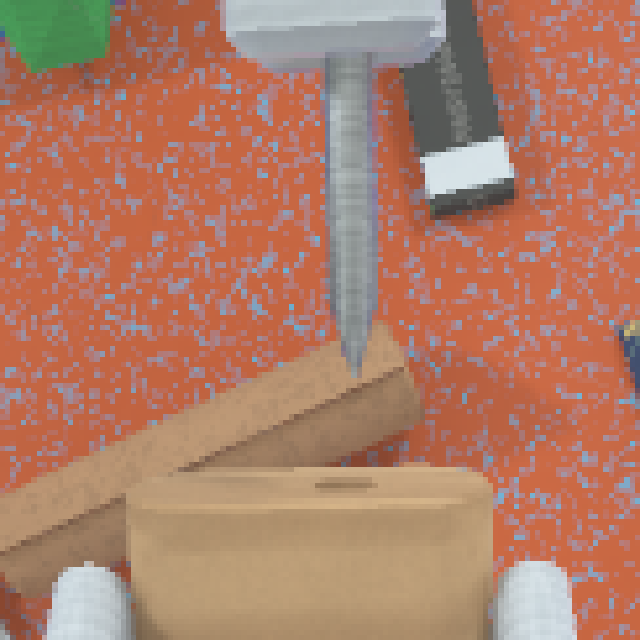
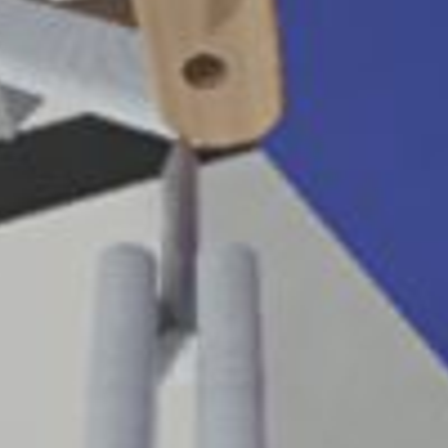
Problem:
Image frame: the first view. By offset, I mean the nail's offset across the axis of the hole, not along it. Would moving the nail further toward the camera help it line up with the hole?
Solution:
No

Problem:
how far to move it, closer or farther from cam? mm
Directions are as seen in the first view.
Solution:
farther, 3 mm

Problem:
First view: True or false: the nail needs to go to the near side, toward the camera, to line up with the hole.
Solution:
False

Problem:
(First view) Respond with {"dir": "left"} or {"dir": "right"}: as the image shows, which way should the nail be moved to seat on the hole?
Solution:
{"dir": "left"}

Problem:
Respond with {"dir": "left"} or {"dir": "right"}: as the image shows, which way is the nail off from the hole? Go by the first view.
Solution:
{"dir": "right"}

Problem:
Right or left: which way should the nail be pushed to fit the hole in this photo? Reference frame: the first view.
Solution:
It should be pushed to the left.
